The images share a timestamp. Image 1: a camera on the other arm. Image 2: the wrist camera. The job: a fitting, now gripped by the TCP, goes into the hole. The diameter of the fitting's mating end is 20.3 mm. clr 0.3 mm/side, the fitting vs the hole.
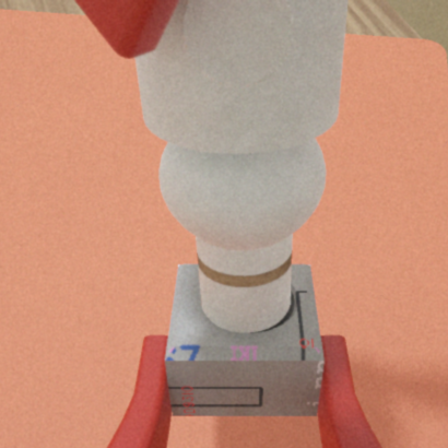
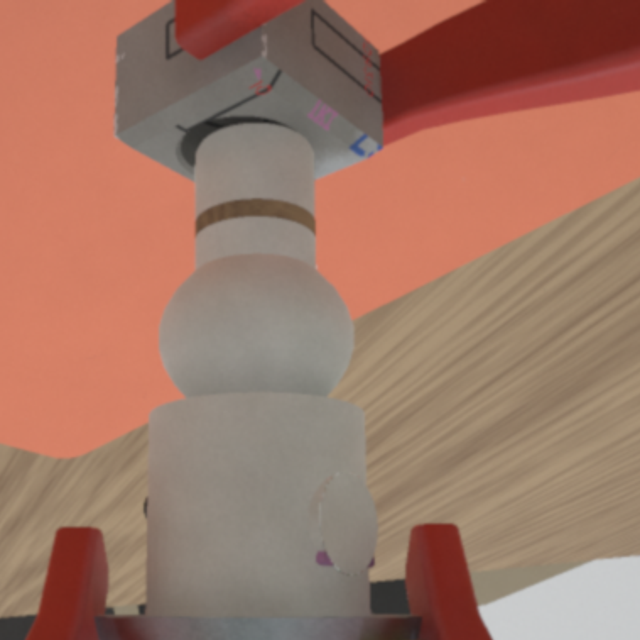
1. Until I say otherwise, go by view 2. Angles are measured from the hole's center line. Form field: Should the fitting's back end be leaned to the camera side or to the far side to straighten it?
The back end should be leaned 1.9° to the camera side.
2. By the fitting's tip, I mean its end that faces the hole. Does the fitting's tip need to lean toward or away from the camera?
It needs to lean away from the camera.
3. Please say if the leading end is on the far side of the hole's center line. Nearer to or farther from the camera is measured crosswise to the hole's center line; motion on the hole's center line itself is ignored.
no
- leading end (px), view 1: x=245, y=303
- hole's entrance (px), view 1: x=250, y=298
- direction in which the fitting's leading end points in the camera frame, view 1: [0.02, 0.78, 0.63]
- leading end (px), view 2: x=254, y=153
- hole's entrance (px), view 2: x=240, y=152
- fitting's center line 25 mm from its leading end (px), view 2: x=255, y=292
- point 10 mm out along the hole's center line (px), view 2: x=241, y=206
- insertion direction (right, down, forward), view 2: [-0.01, -0.98, 0.22]
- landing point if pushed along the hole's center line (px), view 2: x=254, y=150
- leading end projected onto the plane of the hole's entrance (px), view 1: x=245, y=305
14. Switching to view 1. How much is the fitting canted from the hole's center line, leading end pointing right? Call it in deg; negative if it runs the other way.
+1.3
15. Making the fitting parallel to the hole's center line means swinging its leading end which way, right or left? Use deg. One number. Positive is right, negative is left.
-1.3
